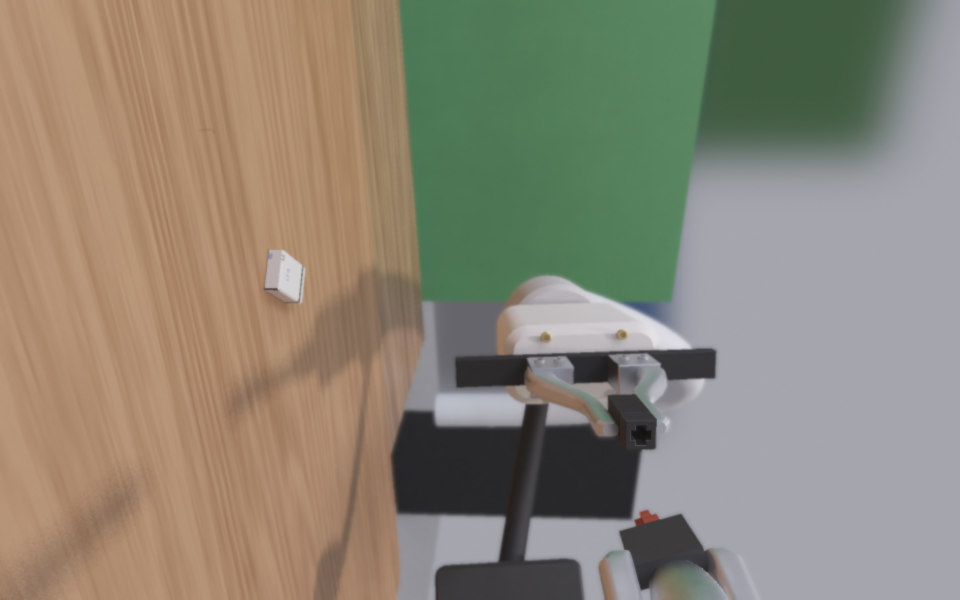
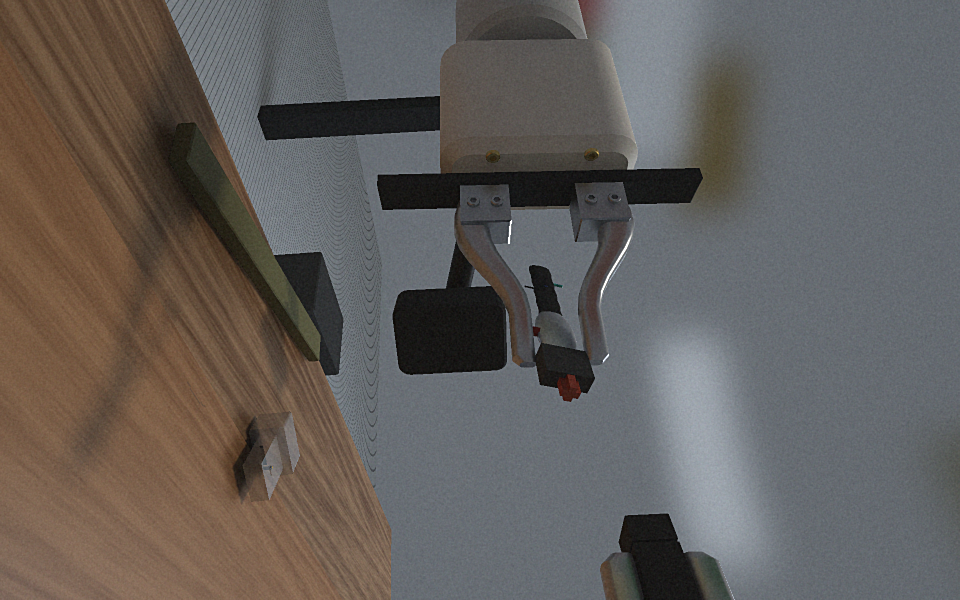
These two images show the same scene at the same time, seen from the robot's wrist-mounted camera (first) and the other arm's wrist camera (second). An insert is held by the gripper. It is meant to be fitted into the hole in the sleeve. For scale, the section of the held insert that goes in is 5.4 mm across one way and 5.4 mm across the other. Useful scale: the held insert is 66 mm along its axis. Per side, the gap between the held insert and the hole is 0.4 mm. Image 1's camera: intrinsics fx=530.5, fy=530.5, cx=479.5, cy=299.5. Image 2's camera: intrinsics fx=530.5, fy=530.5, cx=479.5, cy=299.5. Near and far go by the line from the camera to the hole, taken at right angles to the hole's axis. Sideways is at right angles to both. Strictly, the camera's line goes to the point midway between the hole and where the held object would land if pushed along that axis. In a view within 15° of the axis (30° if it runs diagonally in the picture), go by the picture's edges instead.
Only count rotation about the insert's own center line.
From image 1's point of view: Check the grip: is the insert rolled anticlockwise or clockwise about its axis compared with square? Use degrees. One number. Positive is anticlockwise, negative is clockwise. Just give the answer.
16
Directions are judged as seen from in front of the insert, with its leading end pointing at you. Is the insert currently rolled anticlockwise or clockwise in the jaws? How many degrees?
clockwise, 16°
